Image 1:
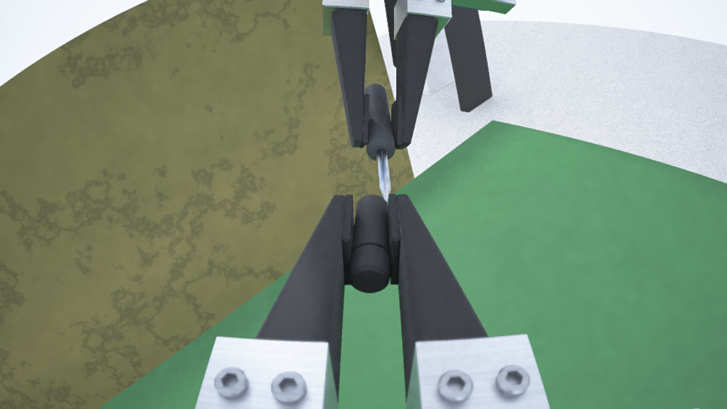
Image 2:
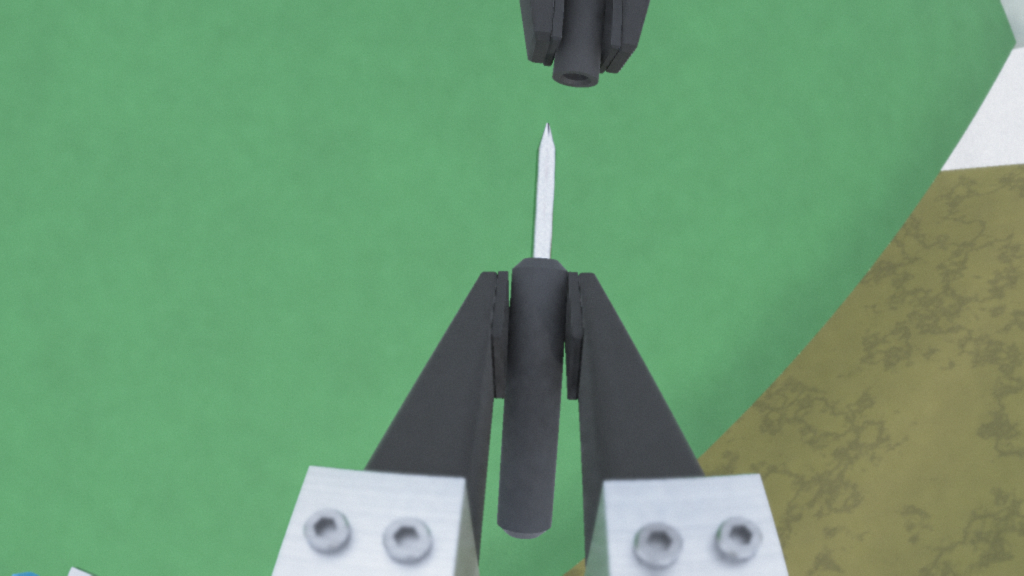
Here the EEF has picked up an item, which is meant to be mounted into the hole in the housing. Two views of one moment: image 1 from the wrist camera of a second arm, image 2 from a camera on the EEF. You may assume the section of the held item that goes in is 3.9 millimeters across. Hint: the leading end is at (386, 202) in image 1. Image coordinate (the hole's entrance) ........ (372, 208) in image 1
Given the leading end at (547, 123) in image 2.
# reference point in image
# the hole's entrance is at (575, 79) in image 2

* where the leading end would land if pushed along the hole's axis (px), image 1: (386, 219)
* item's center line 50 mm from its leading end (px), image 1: (378, 121)
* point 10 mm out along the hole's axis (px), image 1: (373, 188)
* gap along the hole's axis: 9 mm

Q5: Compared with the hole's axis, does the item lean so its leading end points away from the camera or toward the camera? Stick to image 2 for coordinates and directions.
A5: away

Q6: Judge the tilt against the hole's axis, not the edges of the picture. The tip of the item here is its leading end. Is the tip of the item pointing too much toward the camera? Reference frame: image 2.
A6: No
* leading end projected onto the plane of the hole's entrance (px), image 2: (552, 82)
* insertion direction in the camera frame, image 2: [0.13, -0.99, -0.04]
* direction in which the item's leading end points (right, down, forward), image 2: [0.06, -1.00, 0.08]

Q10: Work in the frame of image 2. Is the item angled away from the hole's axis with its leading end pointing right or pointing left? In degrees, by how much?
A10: left, 4°
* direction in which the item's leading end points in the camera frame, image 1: [0.02, 0.66, -0.75]

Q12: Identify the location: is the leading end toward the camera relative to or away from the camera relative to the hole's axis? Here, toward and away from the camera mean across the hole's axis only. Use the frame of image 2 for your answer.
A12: away
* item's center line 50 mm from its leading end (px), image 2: (533, 386)
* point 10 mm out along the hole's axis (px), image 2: (569, 128)

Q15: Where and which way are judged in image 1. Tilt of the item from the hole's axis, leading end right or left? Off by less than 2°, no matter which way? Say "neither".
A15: right
